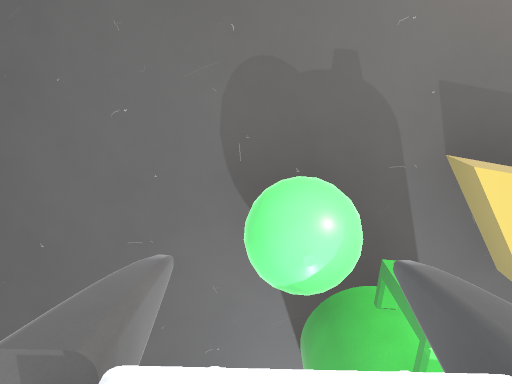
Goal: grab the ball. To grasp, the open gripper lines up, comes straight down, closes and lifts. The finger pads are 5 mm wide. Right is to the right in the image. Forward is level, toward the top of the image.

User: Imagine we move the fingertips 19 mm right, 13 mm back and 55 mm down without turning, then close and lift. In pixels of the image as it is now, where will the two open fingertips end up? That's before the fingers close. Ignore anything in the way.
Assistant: (233, 236) and (393, 239)

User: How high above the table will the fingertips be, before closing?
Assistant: 38 mm

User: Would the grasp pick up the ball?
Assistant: Yes
